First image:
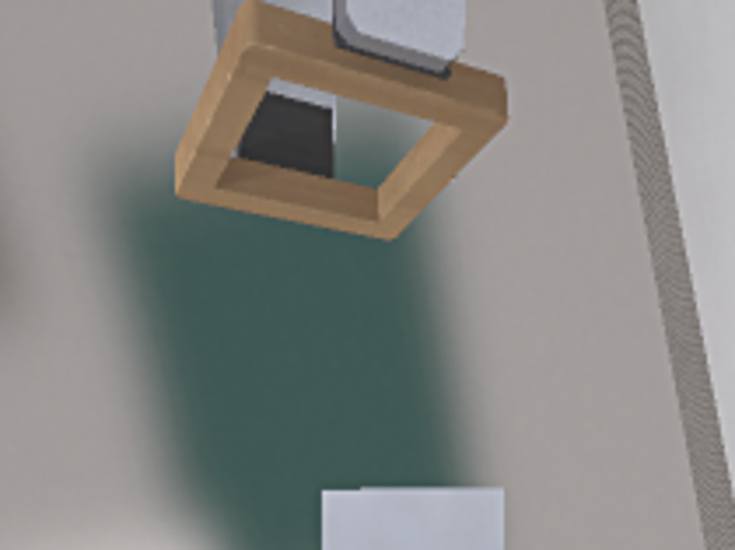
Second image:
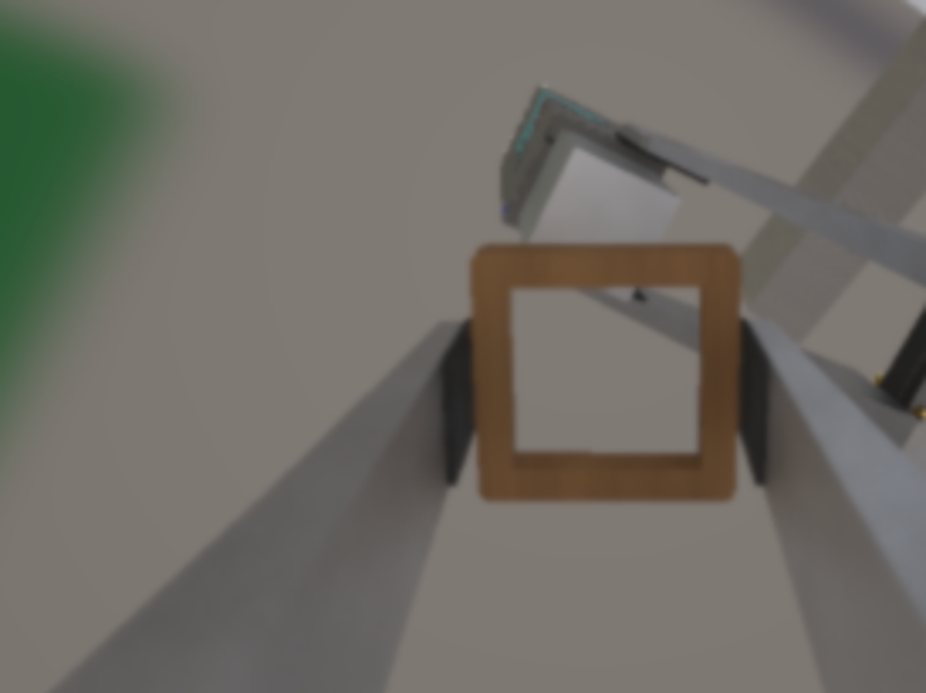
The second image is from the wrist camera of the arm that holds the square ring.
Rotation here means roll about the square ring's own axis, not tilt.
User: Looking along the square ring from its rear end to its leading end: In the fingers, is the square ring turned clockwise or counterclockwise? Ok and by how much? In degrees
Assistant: 0 deg
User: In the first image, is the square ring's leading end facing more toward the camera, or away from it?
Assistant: Toward
